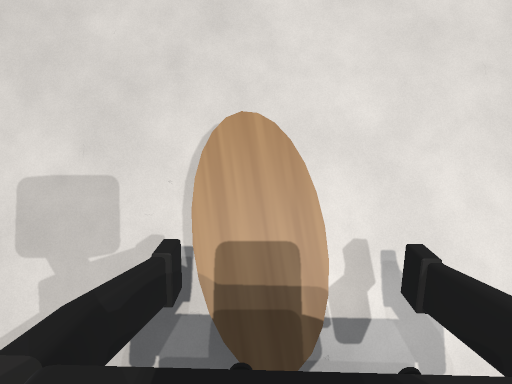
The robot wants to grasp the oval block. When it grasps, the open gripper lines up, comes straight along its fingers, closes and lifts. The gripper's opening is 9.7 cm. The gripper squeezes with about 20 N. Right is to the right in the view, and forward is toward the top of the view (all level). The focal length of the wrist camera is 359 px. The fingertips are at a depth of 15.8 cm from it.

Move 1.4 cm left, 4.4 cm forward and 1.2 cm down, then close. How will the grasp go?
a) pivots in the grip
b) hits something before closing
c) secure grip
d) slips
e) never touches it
c

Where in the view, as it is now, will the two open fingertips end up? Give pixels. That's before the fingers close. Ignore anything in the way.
[163, 174] and [357, 177]

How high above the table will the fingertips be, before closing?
2.0 cm
